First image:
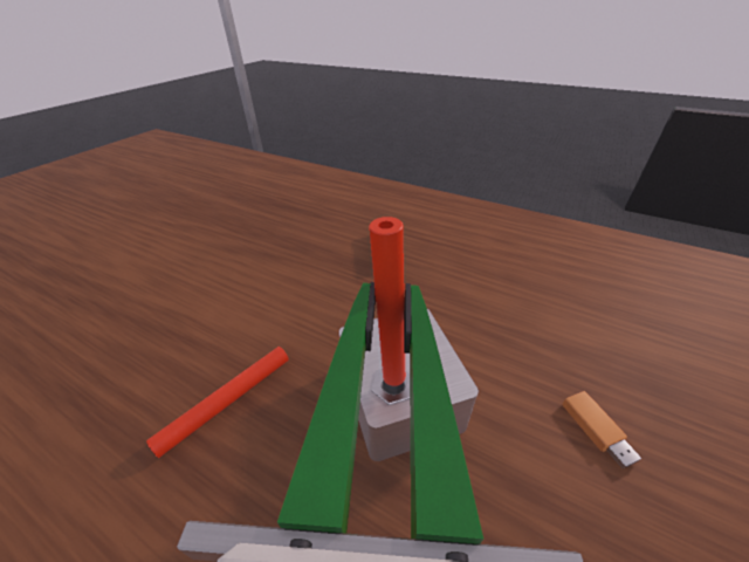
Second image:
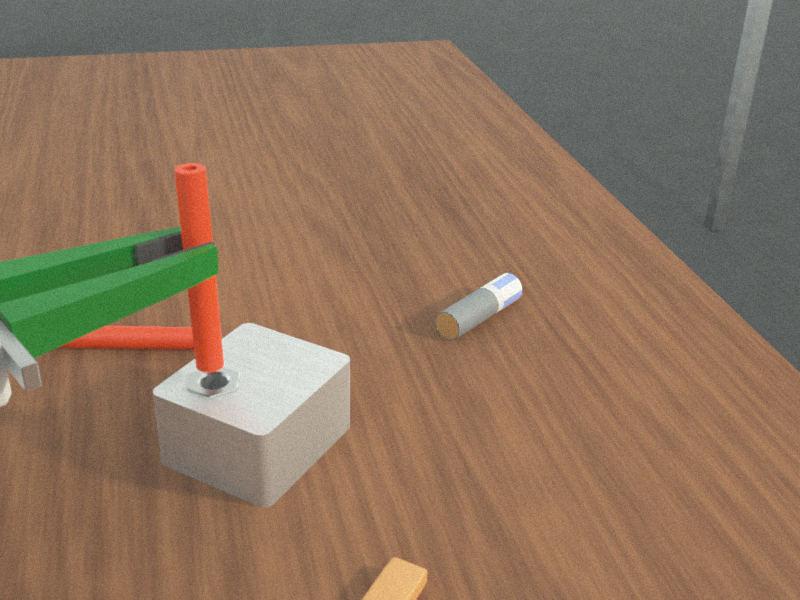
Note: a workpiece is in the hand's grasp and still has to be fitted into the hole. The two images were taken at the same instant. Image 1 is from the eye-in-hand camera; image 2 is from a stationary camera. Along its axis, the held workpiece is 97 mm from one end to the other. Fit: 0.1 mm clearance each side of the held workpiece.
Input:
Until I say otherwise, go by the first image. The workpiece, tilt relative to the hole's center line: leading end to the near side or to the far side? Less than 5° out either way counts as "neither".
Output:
neither
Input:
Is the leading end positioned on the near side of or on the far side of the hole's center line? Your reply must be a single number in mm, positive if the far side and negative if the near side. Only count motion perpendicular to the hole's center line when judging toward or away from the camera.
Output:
-1
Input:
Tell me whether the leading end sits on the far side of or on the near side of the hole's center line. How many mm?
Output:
Near side, 1 mm
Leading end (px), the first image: (394, 375)
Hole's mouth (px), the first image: (393, 383)
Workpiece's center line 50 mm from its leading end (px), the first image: (390, 311)
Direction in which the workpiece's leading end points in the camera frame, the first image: [0.07, 0.77, 0.64]
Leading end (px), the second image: (210, 365)
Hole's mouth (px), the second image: (213, 380)
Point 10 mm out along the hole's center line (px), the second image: (212, 362)
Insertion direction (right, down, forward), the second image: [-0.03, 0.87, 0.50]
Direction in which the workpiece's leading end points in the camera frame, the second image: [0.00, 0.89, 0.46]
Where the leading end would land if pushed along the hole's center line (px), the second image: (211, 381)
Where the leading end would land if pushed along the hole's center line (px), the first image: (393, 385)
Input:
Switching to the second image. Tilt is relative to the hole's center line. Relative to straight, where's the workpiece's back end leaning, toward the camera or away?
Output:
It's leaning away from the camera.
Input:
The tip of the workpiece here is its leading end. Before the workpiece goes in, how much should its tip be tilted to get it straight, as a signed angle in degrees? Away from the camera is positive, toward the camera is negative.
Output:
+2.9°
